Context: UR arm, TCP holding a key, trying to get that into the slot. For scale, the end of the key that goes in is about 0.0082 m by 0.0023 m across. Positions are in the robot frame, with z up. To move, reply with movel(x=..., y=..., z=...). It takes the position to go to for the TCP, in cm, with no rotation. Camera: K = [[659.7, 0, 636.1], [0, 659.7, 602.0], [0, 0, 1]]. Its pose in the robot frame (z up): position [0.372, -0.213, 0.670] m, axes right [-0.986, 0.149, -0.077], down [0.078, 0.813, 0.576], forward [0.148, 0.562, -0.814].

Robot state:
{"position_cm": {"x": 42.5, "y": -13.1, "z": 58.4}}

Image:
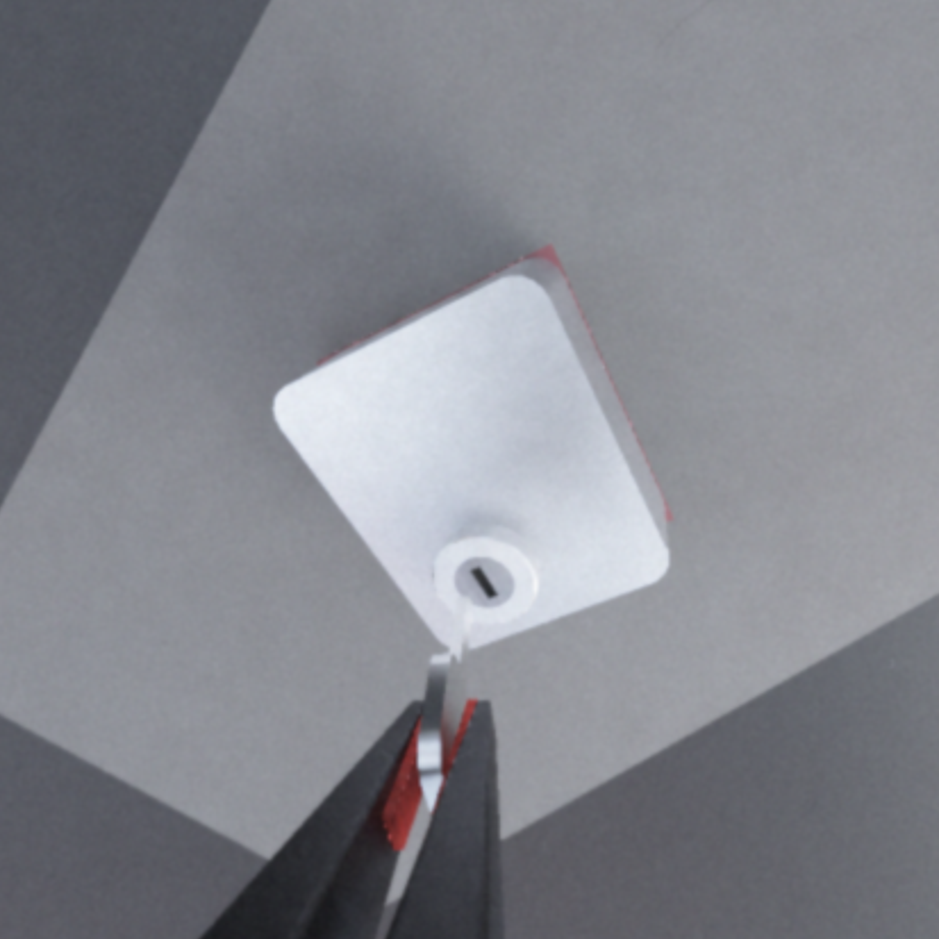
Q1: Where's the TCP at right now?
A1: {"x": 42.5, "y": -13.1, "z": 58.4}
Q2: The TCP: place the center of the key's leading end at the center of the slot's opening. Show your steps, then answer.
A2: Now at {"x": 42.5, "y": -13.1, "z": 58.4}
Move by {"x": -0.3, "y": -0.1, "z": -0.6}
x: 42.5 - 0.3 = 42.2
y: -13.1 - 0.1 = -13.2
z: 58.4 - 0.6 = 57.8
Final answer: movel(x=42.2, y=-13.2, z=57.8)
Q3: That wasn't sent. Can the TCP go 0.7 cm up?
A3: movel(x=42.5, y=-13.1, z=59.1)
